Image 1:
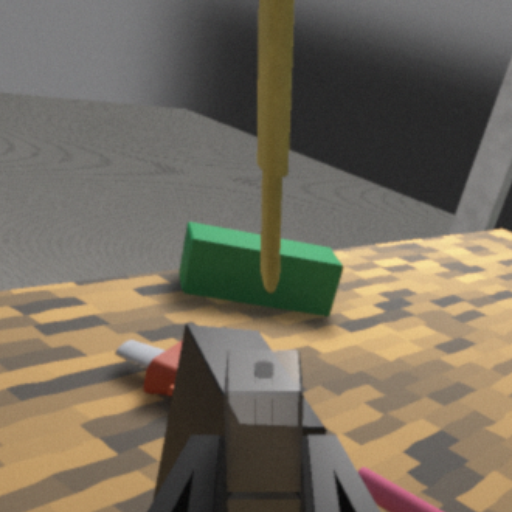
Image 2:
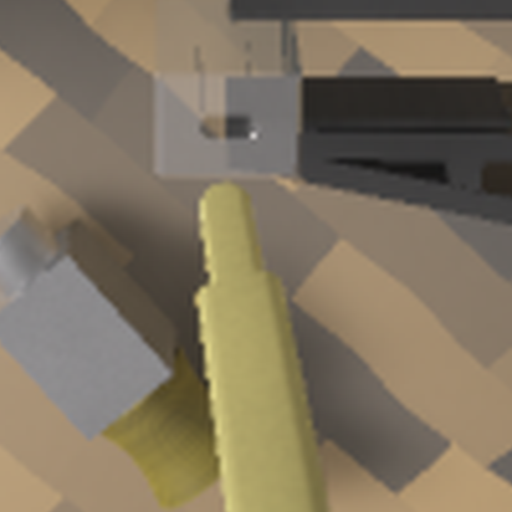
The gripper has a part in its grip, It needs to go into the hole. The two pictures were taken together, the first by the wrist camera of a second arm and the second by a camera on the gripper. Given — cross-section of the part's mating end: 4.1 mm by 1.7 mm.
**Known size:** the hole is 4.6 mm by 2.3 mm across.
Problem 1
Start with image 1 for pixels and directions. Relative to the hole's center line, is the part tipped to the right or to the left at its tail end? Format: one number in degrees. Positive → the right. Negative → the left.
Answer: +1.0
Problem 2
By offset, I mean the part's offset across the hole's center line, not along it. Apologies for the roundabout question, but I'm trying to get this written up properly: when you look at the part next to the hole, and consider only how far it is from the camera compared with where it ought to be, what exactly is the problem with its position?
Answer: It's too far from the camera
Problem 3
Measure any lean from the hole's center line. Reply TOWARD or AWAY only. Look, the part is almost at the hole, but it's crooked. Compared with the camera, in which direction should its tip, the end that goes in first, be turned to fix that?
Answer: TOWARD
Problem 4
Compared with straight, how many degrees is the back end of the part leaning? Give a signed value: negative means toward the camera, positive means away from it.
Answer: -3.1°
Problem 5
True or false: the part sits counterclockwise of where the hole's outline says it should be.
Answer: True.
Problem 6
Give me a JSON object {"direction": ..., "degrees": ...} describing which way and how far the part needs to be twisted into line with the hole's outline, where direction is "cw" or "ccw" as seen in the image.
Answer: {"direction": "cw", "degrees": 13.5}
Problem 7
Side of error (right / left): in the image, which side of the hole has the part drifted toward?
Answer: Right
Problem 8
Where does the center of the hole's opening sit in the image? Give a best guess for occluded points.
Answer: [263, 369]
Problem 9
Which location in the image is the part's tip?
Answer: [269, 288]
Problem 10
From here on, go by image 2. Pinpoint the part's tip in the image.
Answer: [222, 188]
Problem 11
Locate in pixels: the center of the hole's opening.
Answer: [229, 127]
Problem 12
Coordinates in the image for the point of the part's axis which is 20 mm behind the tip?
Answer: [248, 341]
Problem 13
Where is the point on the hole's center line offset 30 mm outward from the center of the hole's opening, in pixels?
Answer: [246, 350]
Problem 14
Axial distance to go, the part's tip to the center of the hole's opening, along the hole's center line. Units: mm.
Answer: 10.5 mm
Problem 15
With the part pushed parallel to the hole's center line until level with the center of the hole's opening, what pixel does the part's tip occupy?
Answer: [217, 120]
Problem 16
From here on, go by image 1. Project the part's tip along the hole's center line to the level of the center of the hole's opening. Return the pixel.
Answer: [269, 365]
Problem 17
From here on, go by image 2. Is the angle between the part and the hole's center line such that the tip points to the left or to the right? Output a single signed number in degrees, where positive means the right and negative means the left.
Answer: -3.1
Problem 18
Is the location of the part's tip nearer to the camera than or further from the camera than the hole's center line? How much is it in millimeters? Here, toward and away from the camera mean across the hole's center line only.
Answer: 0.8 mm nearer
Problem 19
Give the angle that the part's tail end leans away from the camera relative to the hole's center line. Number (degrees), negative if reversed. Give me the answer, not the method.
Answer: -0.7
